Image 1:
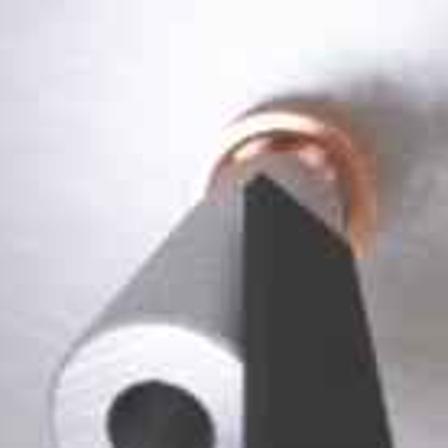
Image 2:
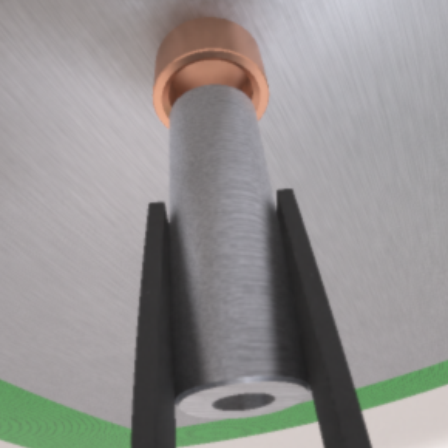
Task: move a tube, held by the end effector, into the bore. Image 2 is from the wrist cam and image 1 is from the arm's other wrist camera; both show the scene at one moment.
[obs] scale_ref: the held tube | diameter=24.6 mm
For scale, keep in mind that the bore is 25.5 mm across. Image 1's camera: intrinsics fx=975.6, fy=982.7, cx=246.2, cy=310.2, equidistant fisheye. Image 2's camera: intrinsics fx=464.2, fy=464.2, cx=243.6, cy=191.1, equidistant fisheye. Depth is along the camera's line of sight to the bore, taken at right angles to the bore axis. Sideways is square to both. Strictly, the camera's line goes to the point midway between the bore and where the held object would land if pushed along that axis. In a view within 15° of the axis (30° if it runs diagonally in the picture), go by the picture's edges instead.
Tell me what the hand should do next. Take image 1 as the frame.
It's lined up and straight, so slide it straight in.
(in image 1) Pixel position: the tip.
[273, 220]
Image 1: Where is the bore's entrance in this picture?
[281, 207]
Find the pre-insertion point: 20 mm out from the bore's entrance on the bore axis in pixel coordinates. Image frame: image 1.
[265, 237]
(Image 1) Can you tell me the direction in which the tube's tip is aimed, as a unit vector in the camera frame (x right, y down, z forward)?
[0.17, -0.35, 0.92]
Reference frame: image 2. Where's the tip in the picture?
[212, 120]
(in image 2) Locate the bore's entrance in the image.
[211, 99]
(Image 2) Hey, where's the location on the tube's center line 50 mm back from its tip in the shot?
[228, 272]
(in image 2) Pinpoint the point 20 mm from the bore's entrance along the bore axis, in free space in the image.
[214, 144]
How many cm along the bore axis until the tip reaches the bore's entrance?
1.0 cm
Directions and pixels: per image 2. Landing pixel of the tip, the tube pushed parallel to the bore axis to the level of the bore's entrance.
[211, 99]
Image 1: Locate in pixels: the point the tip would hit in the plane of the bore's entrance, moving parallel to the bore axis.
[281, 207]
